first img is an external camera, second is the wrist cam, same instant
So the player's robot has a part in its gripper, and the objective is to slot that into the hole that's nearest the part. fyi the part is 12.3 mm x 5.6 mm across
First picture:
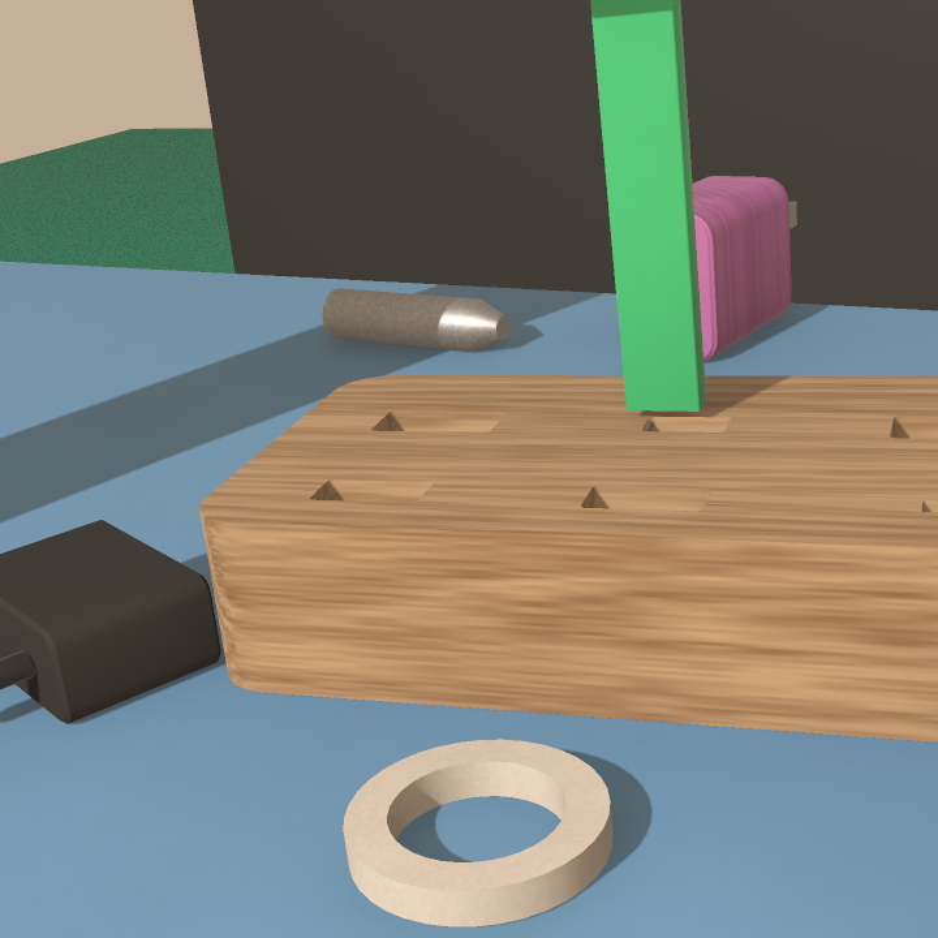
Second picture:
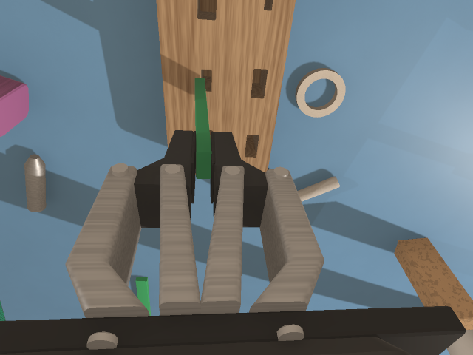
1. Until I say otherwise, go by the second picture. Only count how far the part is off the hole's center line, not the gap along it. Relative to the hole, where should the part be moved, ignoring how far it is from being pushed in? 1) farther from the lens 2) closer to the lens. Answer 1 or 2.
2
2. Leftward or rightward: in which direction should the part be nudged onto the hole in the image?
Rightward
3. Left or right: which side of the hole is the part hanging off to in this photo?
left
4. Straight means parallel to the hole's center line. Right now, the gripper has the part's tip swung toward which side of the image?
Left
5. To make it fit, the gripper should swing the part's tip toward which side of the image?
Right
